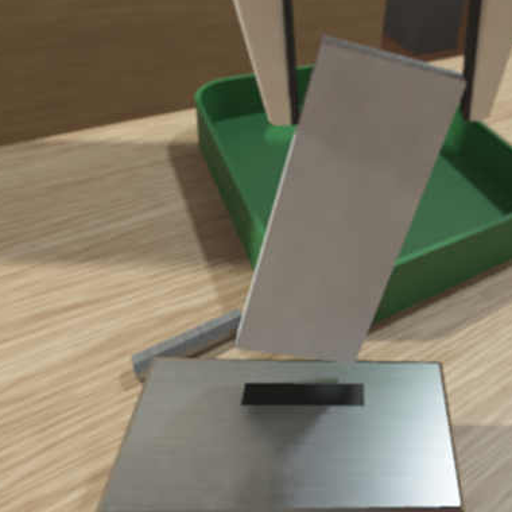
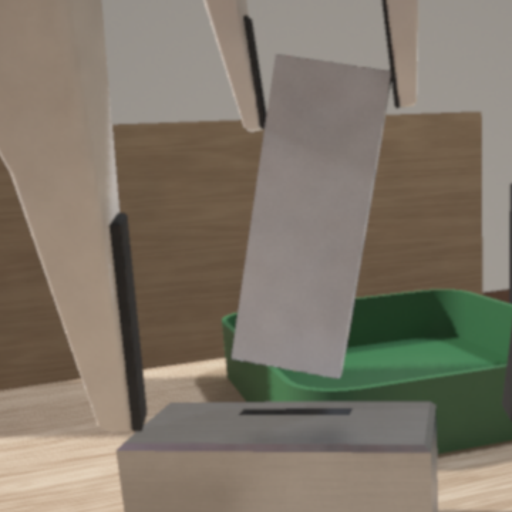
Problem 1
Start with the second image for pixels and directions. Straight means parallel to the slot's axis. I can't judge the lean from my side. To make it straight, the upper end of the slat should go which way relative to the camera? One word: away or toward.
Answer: toward
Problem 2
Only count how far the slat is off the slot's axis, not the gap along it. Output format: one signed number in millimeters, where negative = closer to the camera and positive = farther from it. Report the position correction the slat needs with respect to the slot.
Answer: -6
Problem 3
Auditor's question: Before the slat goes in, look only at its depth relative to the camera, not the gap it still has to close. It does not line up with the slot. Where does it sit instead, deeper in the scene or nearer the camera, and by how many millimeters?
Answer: Deeper in the scene, 6 mm
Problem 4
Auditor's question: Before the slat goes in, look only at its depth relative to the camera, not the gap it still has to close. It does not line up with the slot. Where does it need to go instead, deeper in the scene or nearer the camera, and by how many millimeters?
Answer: Nearer the camera, 6 mm
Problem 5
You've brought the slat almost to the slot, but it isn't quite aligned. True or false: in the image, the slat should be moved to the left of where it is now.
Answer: False
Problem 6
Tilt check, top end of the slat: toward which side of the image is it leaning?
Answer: Right
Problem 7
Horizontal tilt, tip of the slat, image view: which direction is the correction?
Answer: Right
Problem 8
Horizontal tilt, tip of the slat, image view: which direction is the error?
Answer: Left
